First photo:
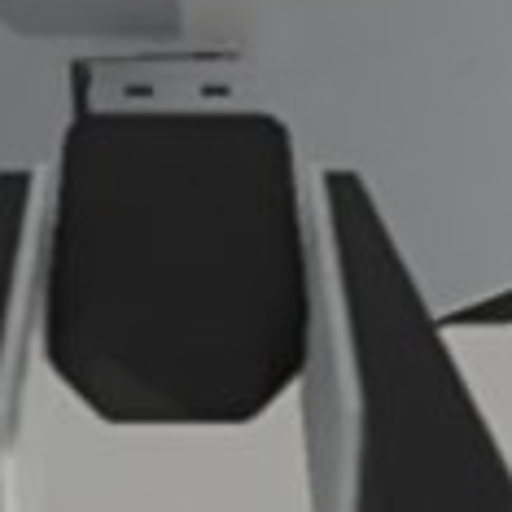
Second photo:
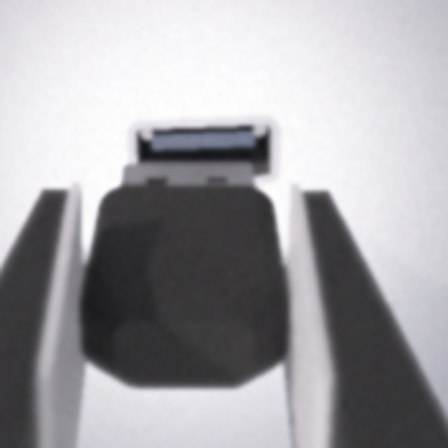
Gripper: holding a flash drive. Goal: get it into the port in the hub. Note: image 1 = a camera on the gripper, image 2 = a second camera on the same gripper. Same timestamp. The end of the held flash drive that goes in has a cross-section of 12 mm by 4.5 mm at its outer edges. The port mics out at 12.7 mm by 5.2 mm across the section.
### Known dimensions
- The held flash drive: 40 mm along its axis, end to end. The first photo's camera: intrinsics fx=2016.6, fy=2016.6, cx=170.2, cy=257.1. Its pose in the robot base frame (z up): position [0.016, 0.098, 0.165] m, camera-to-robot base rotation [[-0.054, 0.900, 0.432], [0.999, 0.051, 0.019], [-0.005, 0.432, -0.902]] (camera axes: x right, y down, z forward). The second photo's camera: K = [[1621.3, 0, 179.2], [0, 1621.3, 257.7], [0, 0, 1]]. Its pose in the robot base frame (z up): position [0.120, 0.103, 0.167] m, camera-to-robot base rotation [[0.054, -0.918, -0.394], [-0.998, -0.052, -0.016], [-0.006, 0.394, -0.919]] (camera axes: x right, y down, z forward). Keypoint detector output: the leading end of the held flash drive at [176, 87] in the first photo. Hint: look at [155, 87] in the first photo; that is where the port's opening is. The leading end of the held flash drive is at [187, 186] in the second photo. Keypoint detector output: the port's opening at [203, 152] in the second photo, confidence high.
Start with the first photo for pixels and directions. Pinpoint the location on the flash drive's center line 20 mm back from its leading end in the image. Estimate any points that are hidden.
[177, 218]
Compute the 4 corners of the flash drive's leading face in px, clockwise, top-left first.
[92, 58], [260, 58], [258, 115], [93, 115]
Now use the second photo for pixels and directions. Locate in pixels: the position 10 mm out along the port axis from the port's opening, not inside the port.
[204, 190]
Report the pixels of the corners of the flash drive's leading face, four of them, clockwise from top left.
[121, 162], [253, 162], [252, 210], [121, 209]
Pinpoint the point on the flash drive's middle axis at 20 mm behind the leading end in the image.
[185, 259]
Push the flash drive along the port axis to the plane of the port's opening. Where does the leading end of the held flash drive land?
[187, 169]
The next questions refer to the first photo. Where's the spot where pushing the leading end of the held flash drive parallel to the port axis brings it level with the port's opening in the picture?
[176, 66]
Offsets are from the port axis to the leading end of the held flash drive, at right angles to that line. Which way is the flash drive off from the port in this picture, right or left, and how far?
Right, 1.5 mm
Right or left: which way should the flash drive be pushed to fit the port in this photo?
It should be pushed to the left.
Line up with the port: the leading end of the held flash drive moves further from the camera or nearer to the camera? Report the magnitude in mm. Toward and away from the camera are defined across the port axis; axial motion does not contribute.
1.8 mm further
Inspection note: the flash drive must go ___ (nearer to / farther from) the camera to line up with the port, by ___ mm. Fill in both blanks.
Farther from, 1.8 mm
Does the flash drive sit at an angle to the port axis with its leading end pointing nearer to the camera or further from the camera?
nearer
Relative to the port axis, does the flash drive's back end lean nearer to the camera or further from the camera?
further
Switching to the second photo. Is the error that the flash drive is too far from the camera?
Yes
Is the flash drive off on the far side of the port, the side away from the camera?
Yes
